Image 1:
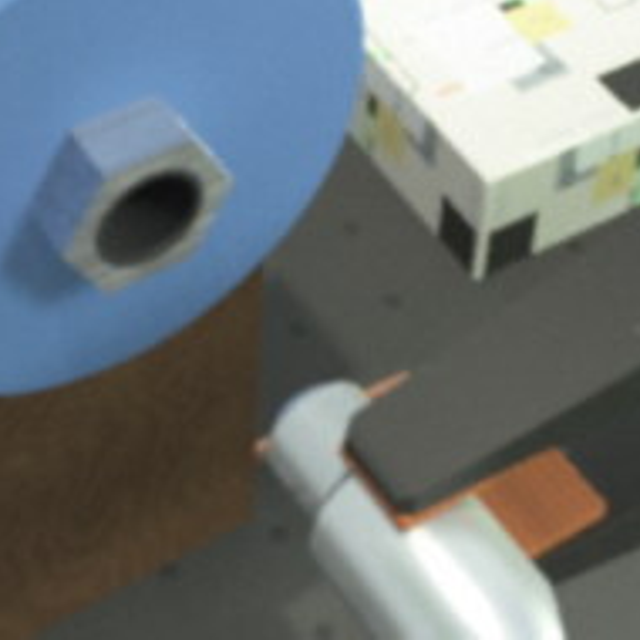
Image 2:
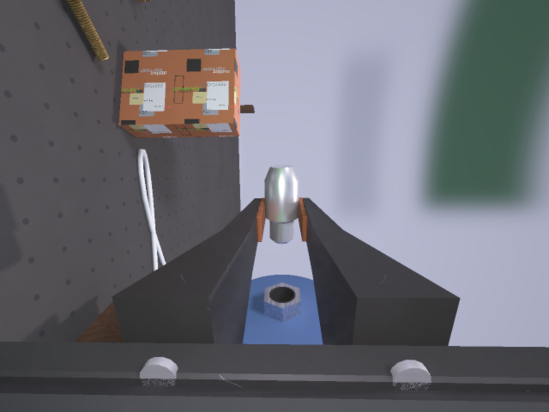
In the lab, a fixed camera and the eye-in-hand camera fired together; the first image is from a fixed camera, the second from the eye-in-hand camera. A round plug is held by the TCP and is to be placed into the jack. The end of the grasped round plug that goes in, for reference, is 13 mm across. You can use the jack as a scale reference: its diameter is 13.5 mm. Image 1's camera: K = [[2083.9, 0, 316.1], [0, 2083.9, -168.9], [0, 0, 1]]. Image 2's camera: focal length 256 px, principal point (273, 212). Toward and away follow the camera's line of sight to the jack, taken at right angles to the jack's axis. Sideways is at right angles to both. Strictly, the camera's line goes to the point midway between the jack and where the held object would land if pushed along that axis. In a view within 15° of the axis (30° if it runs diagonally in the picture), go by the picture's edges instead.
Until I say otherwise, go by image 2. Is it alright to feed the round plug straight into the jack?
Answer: Yes. It's lined up and straight, so slide it straight in.
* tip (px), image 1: (305, 415)
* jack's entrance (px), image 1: (150, 218)
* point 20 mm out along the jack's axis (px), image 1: (236, 326)
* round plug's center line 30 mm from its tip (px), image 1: (466, 618)
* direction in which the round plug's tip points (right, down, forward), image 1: [-0.55, -0.51, 0.66]
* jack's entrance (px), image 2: (282, 294)
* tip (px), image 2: (281, 240)
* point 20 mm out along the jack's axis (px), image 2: (282, 264)
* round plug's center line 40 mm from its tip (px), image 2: (281, 166)
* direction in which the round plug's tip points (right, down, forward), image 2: [0.01, 0.95, 0.32]
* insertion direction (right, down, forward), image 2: [0.02, 0.95, 0.32]
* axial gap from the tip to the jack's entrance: 34.8 mm
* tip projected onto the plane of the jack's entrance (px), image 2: (282, 294)
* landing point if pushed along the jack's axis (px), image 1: (150, 218)
